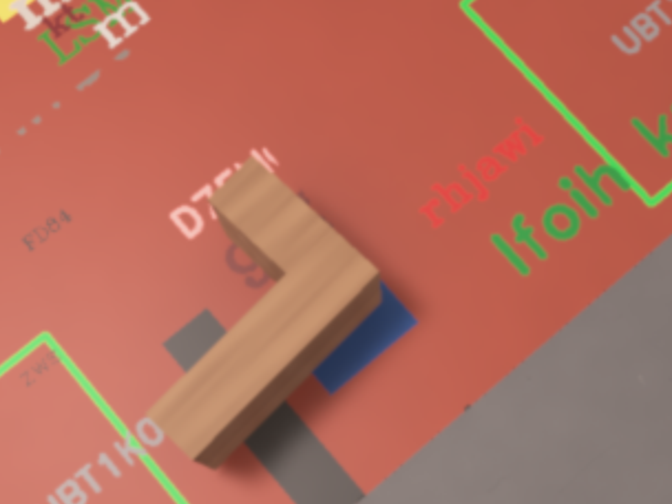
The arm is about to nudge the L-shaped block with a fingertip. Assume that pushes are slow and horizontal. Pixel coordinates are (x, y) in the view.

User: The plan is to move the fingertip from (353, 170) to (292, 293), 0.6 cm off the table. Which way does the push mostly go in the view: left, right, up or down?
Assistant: down

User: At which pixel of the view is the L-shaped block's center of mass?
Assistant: (273, 316)

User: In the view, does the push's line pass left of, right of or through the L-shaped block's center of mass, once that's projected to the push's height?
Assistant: Through it

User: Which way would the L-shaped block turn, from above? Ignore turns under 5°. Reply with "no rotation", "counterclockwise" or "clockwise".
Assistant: no rotation
